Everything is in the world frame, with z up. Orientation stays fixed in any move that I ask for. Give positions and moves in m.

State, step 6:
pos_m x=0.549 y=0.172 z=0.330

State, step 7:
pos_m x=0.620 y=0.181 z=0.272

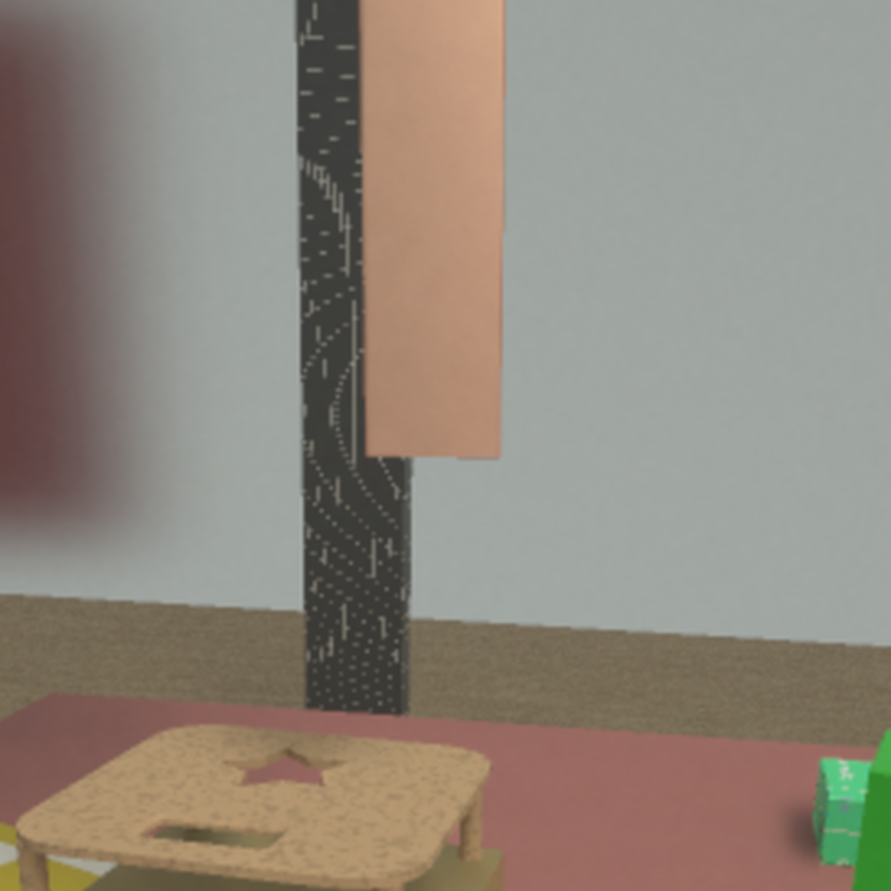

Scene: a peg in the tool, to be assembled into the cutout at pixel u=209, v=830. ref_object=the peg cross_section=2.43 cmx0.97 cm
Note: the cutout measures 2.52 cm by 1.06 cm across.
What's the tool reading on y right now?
0.181
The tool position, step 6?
x=0.549 y=0.172 z=0.330
